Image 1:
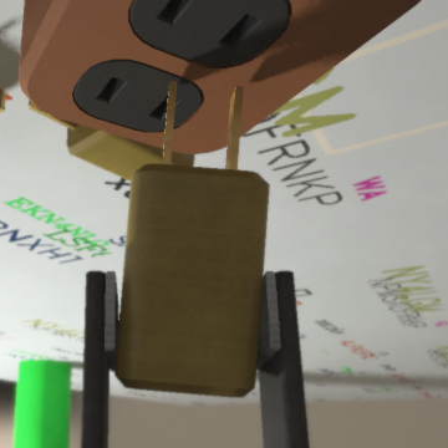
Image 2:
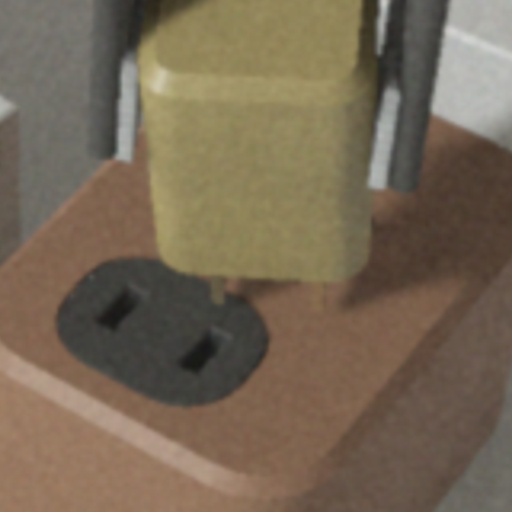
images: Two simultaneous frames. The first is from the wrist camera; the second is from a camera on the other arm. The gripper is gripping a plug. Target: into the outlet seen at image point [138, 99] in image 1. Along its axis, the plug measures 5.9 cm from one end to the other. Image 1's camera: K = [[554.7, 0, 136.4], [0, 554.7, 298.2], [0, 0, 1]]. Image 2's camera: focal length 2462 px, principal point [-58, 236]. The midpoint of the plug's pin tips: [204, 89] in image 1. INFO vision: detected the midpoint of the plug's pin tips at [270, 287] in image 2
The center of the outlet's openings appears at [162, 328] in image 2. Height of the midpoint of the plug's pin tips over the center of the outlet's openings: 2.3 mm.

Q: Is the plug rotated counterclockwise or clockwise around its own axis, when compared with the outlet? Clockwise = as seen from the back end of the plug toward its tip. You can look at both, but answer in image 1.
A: counterclockwise

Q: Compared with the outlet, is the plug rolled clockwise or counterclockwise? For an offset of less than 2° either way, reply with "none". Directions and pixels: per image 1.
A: counterclockwise

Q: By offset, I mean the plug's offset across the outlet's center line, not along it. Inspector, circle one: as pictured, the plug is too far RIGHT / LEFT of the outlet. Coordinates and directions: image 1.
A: Right

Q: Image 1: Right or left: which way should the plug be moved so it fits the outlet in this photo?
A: left

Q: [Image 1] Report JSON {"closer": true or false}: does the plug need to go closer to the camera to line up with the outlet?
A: {"closer": false}

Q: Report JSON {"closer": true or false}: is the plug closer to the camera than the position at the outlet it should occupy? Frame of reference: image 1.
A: {"closer": true}

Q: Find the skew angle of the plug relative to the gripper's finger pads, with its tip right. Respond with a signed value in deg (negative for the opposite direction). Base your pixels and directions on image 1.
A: 5

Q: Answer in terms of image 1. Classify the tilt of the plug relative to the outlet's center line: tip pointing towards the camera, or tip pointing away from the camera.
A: towards

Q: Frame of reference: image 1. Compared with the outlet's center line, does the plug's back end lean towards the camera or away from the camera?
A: away

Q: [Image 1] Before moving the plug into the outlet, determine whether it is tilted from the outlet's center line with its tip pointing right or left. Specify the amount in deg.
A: 4° right

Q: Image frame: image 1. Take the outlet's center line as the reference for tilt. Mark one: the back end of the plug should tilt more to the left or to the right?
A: right
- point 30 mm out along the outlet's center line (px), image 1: [135, 233]
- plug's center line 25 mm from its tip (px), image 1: [194, 215]
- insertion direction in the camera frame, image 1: [0.02, -0.97, 0.25]
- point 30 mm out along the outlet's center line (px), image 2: [170, 162]
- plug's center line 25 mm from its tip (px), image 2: [265, 180]
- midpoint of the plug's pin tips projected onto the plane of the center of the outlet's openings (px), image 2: [268, 298]
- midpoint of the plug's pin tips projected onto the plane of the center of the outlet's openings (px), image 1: [204, 79]
